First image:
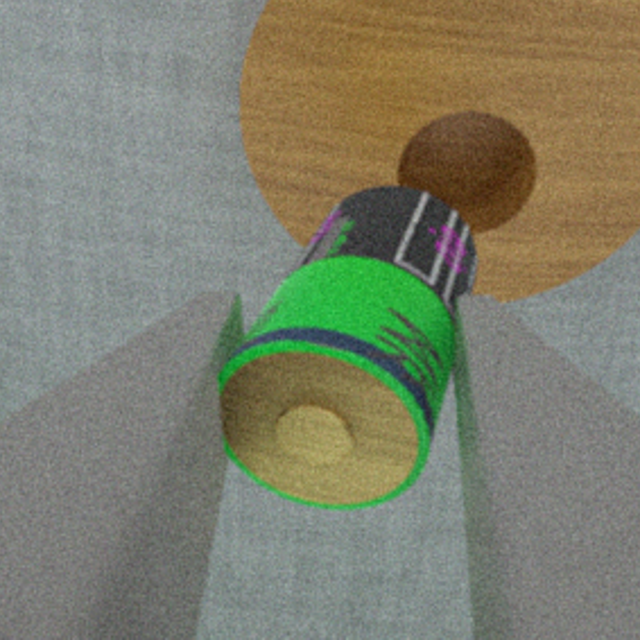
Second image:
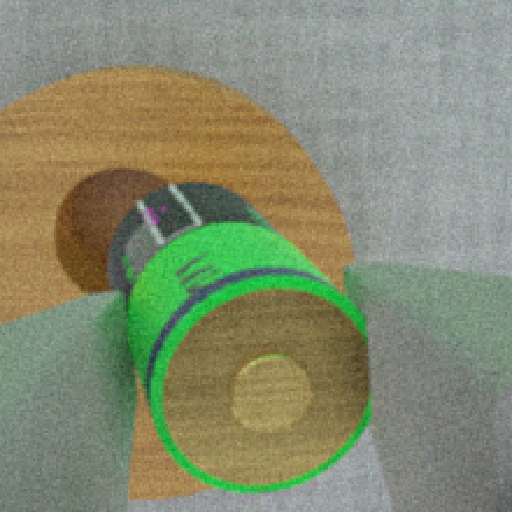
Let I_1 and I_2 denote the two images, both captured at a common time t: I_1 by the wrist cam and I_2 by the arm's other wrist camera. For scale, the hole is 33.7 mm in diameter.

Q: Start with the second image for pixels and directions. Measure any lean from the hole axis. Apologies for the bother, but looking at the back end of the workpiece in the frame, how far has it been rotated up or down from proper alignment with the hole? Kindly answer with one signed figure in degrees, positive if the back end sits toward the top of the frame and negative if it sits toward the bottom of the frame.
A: -2°
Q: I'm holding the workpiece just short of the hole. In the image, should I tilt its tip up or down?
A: Down
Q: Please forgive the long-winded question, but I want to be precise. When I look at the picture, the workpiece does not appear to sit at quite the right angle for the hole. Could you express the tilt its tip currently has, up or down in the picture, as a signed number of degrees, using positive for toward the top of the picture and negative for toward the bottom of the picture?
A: +2°
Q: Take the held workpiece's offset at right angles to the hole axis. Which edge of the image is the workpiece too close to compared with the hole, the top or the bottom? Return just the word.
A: top
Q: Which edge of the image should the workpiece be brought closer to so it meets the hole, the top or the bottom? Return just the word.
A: bottom
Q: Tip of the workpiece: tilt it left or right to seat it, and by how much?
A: Right by 11°
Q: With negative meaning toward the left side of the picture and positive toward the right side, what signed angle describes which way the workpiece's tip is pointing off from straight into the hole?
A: -11°
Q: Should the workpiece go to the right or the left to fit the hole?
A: It should go to the left.
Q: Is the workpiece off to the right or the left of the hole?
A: It's off to the right.
